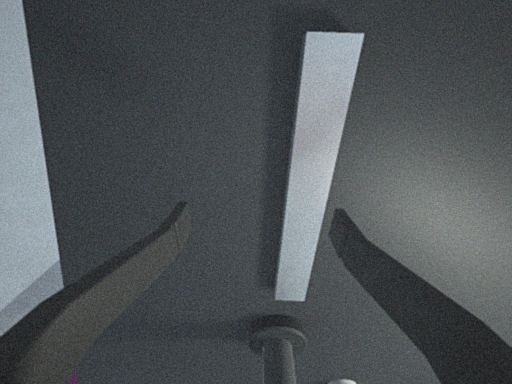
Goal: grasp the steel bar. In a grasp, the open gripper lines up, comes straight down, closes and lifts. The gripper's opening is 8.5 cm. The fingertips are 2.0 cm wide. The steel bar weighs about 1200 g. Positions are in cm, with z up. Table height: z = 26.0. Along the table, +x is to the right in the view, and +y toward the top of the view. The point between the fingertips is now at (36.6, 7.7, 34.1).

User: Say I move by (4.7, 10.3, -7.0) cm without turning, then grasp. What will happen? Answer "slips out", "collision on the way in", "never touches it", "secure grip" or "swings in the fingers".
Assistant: swings in the fingers

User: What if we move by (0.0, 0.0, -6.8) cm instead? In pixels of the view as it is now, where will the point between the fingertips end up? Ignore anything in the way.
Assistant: (260, 174)

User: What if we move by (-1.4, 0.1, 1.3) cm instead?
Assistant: (235, 231)

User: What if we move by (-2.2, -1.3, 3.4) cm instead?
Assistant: (215, 280)

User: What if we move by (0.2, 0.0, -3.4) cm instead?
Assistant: (262, 192)

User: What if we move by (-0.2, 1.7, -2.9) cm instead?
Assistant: (258, 174)

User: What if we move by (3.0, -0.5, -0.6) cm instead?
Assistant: (307, 219)

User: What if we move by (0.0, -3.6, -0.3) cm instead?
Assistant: (260, 259)

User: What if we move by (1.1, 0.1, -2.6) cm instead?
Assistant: (275, 196)
